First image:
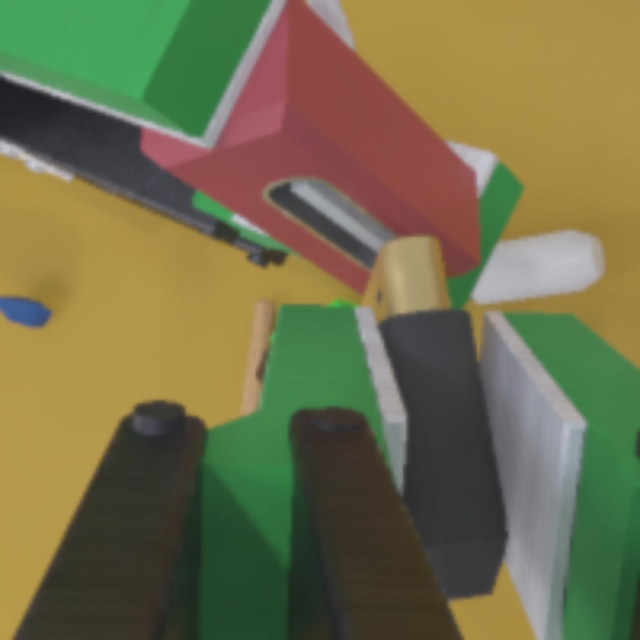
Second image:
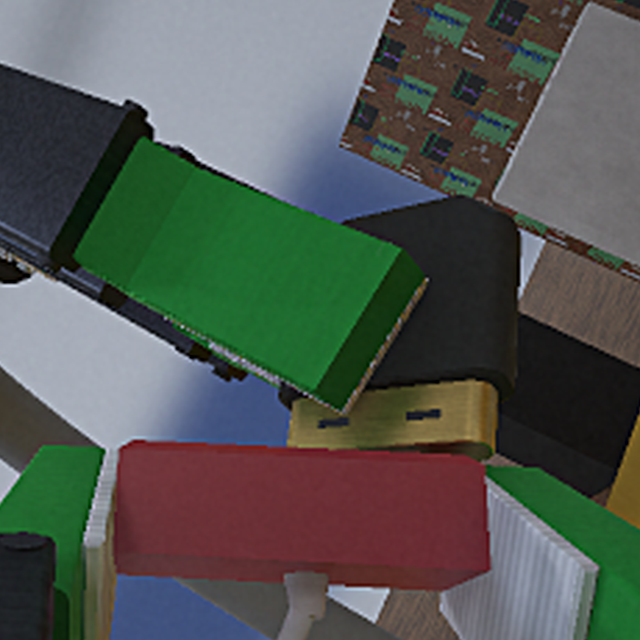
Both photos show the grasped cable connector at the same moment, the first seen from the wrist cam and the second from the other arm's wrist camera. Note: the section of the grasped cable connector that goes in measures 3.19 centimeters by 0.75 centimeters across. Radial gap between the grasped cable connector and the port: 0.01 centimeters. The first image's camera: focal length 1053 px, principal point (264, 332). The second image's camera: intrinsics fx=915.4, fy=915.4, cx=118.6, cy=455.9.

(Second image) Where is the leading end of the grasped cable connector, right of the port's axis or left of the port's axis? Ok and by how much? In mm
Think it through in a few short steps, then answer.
Leading end at (383, 457), port at (306, 467)
Gap along the axis ≈ 2.2 mm
Pushed straight in, it lands at (383, 471)
Its miss has a component of 76.8 px right
Scale that way ≈ 6.79 px/mm
Offset = 76.8 / 6.79 = 11.3 mm
=> right, 11.3 mm
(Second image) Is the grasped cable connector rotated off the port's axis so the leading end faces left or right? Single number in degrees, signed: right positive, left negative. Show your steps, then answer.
Leading end at (383, 457)
30 mm back along its center line: (400, 289)
If it were straight, that would be at (378, 279)
The difference has a component of 22.3 px right
At about 6.42 px/mm, that's 22.3 / 6.42 = 3.5 mm
Its back end leans asin(3.5 / 30) = 7° that way, so its leading end points left
=> -7
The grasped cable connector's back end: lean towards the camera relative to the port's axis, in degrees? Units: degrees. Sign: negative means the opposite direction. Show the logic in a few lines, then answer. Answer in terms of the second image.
Leading end at (383, 457)
30 mm back along its center line: (400, 289)
If it were straight, that would be at (378, 279)
The difference has a component of 9.5 px farther from the camera
At about 2.83 px/mm, that's 9.5 / 2.83 = 3.4 mm
Its back end leans asin(3.4 / 30) = 7° that way, so its leading end points closer to the camera
=> -7
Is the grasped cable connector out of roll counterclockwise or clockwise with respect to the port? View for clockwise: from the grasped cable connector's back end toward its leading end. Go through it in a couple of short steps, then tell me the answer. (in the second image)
Across its leading end, its midline runs from (288, 463) to (492, 450)
Matched to the port, that would run from (279, 439) to (489, 476)
So it's rolled about 35° clockwise
=> clockwise
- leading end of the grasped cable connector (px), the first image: (395, 276)
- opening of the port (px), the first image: (352, 232)
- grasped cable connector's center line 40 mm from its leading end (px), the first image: (442, 572)
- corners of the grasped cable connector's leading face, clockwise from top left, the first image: (381, 238), (442, 232), (406, 307), (357, 313)
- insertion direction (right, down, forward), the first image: [0.03, -0.94, 0.33]
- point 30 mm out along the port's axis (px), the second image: (306, 287)
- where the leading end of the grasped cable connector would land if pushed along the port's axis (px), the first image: (395, 262)
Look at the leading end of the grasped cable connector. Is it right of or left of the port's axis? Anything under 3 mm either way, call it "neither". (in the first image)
right
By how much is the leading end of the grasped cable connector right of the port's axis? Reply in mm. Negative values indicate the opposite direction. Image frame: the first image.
+5.7
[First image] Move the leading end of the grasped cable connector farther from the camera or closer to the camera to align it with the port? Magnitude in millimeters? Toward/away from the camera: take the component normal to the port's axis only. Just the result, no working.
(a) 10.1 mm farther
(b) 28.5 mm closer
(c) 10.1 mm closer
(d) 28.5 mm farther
c
